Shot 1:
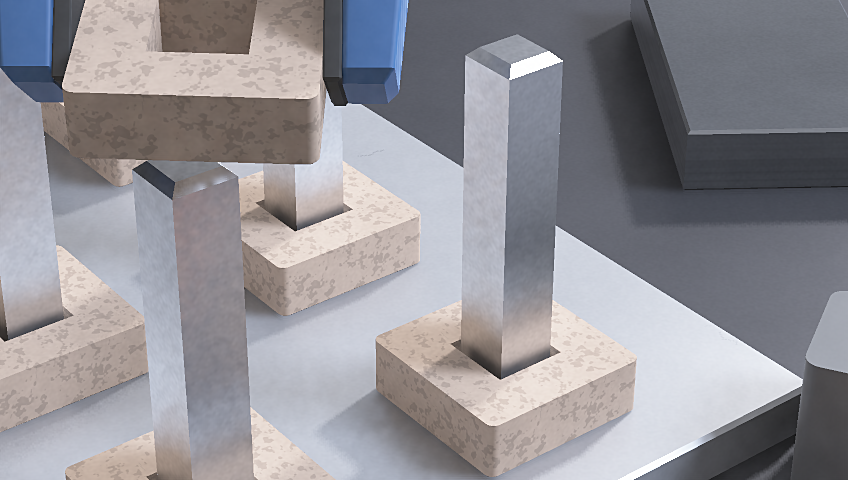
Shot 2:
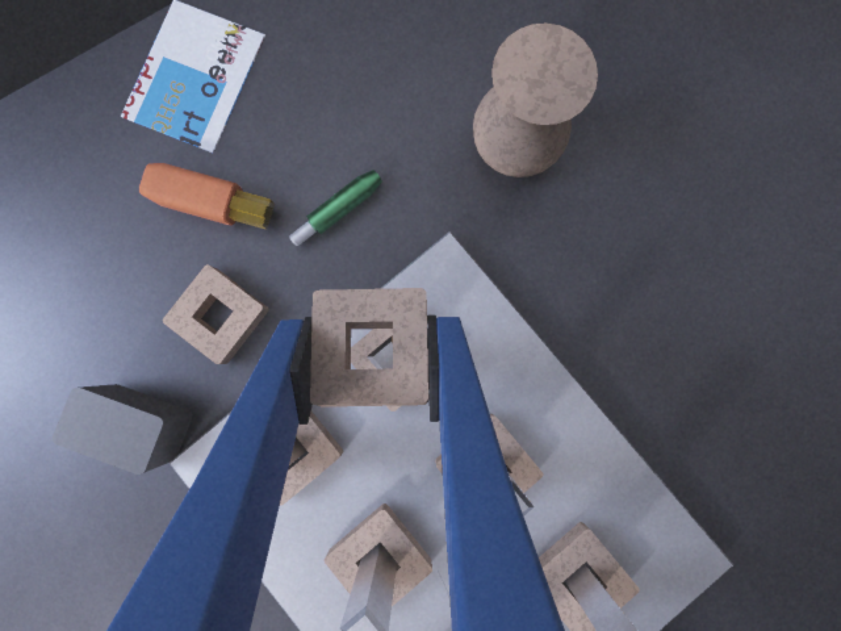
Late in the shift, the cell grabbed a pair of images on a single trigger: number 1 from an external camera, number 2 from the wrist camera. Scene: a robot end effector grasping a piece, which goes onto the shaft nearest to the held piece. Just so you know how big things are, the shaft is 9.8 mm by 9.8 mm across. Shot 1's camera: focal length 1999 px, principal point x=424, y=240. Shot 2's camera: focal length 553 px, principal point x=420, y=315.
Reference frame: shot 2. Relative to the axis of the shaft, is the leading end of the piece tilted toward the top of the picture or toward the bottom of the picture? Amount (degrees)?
8 deg down
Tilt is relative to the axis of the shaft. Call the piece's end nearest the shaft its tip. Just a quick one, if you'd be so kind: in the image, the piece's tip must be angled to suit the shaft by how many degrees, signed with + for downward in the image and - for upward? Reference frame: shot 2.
-8°
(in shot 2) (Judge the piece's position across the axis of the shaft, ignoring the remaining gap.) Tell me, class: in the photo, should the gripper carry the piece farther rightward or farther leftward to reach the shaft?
It should carry it farther rightward.
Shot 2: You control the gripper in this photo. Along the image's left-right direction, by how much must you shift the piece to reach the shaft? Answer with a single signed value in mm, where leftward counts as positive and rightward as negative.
-4 mm
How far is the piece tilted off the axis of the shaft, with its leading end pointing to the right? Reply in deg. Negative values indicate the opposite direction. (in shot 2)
1
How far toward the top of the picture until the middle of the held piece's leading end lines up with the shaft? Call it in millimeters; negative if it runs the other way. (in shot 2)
-2
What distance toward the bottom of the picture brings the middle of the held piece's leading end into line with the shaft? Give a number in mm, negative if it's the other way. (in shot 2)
2
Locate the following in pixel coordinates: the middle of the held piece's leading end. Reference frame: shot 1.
x=206, y=90
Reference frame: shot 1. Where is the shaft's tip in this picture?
x=184, y=163
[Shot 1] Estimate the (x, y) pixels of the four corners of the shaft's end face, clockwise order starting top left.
x=146, y=160, x=193, y=144, x=222, y=165, x=175, y=182
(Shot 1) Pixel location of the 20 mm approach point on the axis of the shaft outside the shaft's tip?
x=174, y=20
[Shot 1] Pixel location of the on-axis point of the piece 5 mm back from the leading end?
x=204, y=56
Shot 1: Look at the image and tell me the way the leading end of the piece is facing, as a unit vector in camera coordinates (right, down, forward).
[-0.02, 0.77, 0.63]
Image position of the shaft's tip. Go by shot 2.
x=389, y=358
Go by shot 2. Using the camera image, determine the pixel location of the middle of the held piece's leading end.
x=373, y=351
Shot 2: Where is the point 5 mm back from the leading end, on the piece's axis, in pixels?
x=371, y=348
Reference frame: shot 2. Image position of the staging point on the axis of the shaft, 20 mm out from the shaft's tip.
x=384, y=358
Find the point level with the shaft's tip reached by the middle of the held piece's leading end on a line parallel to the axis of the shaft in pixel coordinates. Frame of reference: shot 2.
x=376, y=351
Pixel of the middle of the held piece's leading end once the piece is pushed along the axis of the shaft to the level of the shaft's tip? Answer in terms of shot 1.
x=211, y=171
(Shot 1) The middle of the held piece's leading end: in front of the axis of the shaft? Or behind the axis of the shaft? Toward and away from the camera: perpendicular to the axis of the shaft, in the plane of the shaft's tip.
In front
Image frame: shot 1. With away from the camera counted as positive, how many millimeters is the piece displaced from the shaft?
-3 mm
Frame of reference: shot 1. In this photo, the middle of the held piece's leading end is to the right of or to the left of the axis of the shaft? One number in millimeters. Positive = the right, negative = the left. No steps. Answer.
3
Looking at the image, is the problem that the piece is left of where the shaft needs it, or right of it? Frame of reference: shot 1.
It's right of it.
